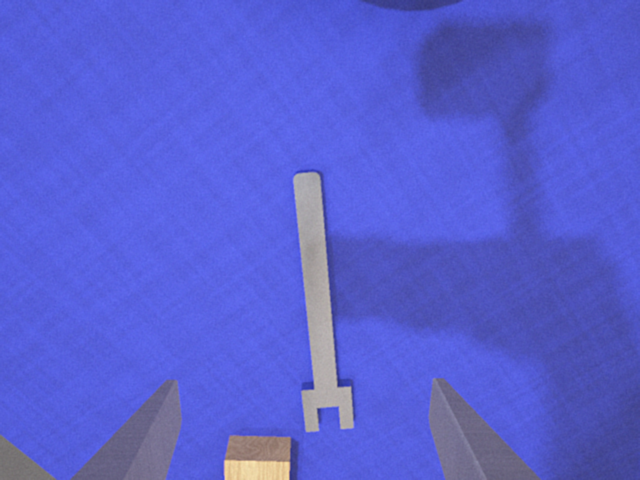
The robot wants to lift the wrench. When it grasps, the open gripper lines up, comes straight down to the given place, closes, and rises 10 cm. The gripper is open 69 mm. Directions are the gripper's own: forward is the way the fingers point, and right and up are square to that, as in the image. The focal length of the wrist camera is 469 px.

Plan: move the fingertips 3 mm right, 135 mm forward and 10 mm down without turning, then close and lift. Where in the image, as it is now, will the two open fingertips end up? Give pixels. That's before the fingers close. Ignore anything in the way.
[249, 251] and [374, 251]

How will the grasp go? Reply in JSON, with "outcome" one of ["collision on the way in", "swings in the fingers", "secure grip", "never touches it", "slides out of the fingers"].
{"outcome": "secure grip"}
